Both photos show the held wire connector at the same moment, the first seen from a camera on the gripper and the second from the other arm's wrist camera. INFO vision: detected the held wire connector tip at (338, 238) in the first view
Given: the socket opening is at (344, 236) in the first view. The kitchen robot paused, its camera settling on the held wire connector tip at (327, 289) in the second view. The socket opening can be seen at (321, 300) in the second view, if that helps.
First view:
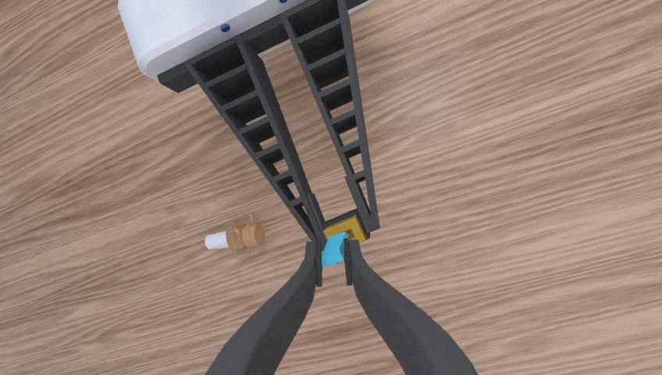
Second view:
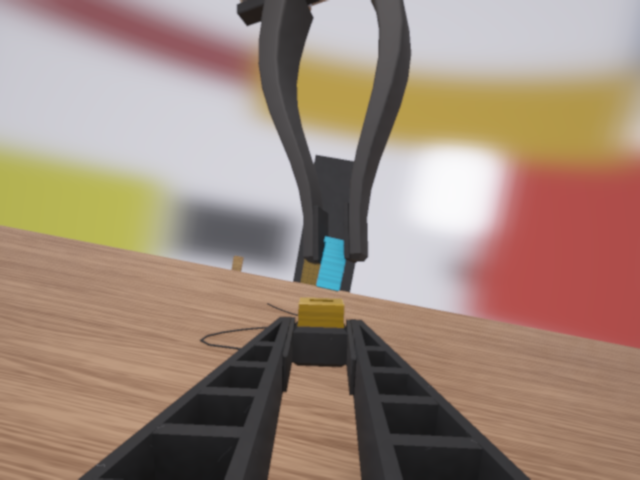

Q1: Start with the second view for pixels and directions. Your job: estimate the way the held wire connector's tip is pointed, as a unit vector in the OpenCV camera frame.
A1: [-0.22, 0.96, -0.15]

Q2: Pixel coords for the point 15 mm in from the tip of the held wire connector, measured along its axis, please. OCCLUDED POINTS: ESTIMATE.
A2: (335, 251)

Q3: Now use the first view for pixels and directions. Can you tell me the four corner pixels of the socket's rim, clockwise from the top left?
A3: (333, 235), (351, 228), (355, 237), (337, 244)

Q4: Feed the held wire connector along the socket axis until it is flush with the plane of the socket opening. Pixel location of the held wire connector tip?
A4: (339, 236)

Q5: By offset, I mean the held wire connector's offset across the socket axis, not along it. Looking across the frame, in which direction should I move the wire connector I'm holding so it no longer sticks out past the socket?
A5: To the right.

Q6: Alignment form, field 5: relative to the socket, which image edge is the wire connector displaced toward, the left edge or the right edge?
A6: Left edge

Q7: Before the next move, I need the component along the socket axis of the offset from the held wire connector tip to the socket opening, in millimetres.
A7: 4.7 mm

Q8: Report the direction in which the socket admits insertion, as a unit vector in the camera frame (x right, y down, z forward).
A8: [0.11, -0.09, 0.99]

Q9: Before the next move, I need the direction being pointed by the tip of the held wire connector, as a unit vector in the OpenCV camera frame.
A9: [0.19, -0.34, 0.92]

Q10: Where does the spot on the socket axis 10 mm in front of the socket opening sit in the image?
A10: (342, 241)

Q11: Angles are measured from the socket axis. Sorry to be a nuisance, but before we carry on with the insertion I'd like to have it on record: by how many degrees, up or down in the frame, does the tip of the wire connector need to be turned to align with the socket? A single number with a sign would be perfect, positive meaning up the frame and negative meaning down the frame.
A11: -14.8°

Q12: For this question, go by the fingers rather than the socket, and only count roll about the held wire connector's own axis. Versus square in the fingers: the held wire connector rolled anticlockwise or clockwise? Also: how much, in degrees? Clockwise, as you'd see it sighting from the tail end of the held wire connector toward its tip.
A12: Anticlockwise, 24.2°

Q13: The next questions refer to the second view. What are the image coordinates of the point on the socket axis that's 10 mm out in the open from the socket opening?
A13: (322, 275)

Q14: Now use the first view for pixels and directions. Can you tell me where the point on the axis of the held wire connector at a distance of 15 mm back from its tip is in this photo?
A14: (333, 253)

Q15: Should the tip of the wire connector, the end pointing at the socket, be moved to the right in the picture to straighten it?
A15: No

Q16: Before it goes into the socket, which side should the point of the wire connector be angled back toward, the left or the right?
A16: It should be angled back toward the left.

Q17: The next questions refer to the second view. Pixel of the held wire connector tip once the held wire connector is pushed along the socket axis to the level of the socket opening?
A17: (326, 301)
